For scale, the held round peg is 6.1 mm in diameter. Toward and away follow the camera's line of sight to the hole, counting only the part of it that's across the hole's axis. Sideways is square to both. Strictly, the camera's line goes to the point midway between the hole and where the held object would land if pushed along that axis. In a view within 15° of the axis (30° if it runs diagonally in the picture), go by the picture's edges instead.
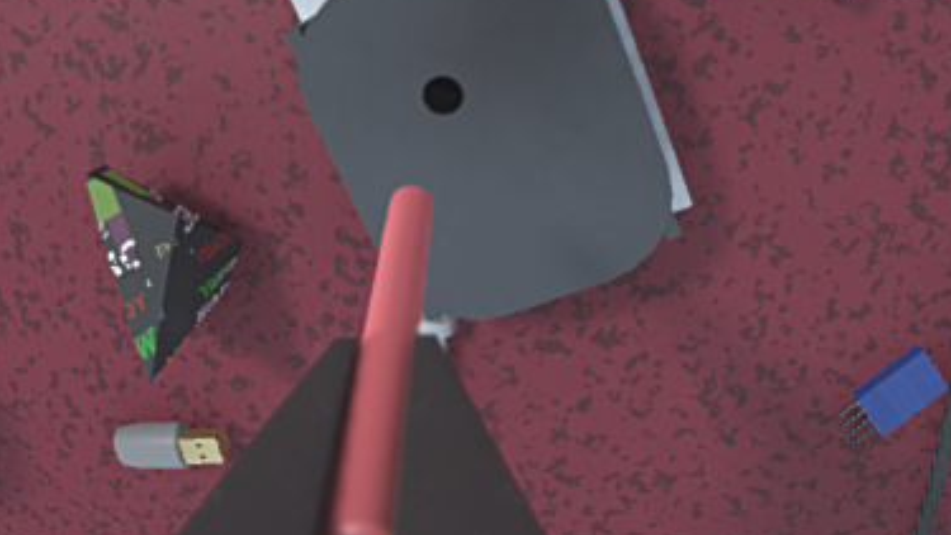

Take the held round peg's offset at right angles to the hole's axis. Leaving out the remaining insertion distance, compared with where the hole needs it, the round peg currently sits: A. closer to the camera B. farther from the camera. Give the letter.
B

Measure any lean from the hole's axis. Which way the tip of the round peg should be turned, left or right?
It should be turned to the right.
